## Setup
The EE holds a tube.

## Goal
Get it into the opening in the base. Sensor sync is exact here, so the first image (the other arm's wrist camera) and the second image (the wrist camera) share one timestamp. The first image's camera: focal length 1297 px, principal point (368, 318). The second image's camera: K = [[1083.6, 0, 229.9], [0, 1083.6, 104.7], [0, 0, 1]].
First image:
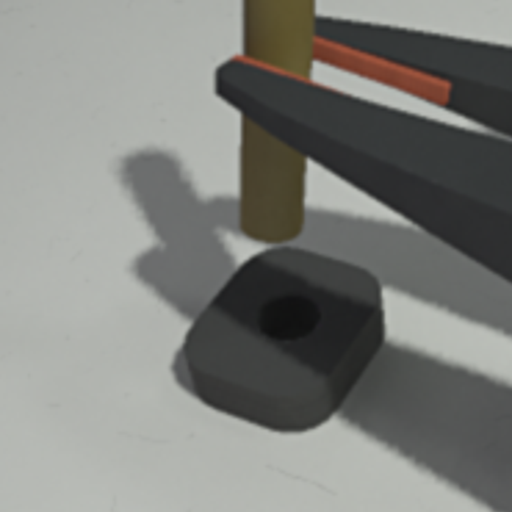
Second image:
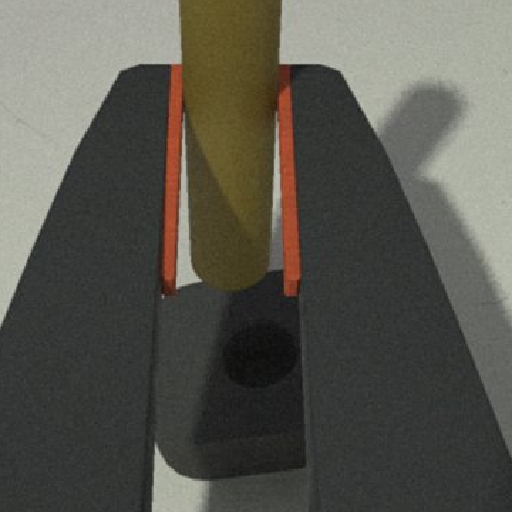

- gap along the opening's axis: 29.1 mm
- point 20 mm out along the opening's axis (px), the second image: (240, 289)
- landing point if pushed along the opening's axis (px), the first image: (288, 316)
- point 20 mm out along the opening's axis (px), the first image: (277, 254)
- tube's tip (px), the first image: (271, 224)

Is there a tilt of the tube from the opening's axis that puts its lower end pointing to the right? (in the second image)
no

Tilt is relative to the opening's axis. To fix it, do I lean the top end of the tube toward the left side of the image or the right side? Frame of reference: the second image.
Left side
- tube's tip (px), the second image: (230, 257)
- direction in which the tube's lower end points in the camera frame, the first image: [-0.08, 0.78, 0.62]
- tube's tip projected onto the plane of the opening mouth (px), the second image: (257, 352)
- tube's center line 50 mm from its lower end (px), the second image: (230, 52)

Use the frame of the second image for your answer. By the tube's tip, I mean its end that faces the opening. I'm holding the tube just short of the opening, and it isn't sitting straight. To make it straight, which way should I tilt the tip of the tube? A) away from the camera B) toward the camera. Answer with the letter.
B

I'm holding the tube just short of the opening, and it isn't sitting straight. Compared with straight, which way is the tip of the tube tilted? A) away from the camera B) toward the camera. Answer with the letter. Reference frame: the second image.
A
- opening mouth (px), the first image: (288, 316)
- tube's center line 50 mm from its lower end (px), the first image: (278, 15)
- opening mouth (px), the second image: (258, 353)
